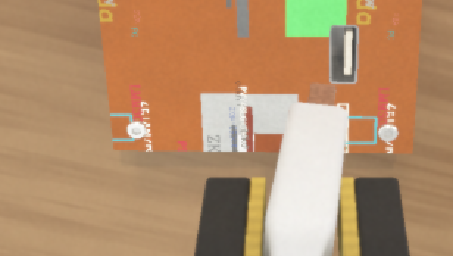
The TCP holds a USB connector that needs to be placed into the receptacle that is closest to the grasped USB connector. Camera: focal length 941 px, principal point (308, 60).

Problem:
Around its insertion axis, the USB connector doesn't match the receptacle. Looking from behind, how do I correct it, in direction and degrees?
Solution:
Counter-clockwise by 4.1°
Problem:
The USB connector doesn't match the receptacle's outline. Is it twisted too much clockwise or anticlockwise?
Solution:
clockwise
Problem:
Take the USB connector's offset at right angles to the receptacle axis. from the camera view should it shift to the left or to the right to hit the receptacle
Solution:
to the right
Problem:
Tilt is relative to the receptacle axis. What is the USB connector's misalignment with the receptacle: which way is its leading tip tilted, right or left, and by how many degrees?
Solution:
Right, 4.5 degrees
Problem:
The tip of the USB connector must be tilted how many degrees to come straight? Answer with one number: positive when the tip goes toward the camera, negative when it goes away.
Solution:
-1.6°
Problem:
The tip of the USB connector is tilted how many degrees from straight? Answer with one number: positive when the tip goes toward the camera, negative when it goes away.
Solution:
+1.6°
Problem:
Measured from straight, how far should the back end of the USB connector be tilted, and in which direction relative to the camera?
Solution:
1.6°, toward the camera
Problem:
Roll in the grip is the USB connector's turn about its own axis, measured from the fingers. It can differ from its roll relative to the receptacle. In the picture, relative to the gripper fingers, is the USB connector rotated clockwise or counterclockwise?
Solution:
It's rotated clockwise.
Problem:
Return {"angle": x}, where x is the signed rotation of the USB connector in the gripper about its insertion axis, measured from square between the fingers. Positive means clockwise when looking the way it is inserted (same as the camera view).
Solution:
{"angle": 3.8}
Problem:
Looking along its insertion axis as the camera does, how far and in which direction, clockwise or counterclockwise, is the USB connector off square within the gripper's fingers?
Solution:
It's 3.8° clockwise off square in the fingers.
